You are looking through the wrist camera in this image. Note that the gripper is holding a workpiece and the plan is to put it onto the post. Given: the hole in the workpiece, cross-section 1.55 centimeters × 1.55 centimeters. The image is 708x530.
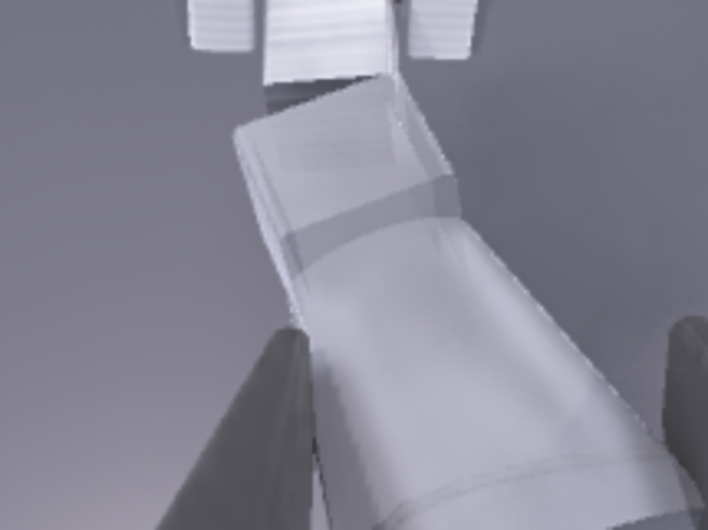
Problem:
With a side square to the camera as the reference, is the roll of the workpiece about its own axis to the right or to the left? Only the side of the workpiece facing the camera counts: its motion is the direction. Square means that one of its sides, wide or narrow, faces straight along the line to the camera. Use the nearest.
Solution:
right
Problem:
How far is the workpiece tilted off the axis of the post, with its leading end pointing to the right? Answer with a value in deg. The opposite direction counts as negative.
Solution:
-19
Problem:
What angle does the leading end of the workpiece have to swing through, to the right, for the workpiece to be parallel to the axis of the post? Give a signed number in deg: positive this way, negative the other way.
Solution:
19
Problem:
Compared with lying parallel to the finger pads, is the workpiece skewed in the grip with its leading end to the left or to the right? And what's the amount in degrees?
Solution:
19° left
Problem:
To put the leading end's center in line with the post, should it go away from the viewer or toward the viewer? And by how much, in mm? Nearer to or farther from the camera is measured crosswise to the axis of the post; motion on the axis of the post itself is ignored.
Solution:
1.4 mm away
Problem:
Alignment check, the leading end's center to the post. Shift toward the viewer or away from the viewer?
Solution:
away
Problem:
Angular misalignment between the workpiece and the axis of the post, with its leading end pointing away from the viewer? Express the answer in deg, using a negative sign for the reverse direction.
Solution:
3
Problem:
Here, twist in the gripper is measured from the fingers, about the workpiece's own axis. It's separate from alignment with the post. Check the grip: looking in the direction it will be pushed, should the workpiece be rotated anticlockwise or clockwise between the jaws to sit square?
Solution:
It should be rotated clockwise between the jaws.
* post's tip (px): (335, 125)
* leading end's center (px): (328, 158)
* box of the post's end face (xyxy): [261, 73, 403, 173]
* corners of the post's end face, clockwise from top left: (261, 84), (393, 73), (403, 163), (281, 173)
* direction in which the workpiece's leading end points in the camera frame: [-0.35, -0.78, 0.51]
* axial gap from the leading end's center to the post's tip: 6.4 mm
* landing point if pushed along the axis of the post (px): (327, 116)
